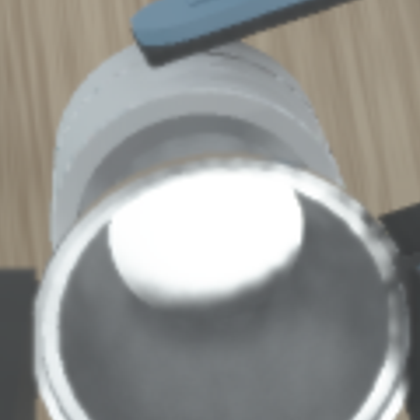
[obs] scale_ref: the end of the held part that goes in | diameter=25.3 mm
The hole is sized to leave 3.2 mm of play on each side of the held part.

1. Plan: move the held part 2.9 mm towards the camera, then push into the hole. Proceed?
Not yet. That move goes the wrong way. Tilt the held part's back end 4° away from the camera, pivoting on its leading end. Move the held part 2.9 mm away from the camera. Then guide it straight in.
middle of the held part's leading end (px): x=205, y=231
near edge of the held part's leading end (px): x=188, y=134
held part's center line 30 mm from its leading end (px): x=225, y=341
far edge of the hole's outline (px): x=218, y=335
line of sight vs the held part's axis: 22°
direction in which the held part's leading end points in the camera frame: [0.00, -0.29, 0.96]
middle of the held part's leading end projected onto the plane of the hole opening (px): x=201, y=207
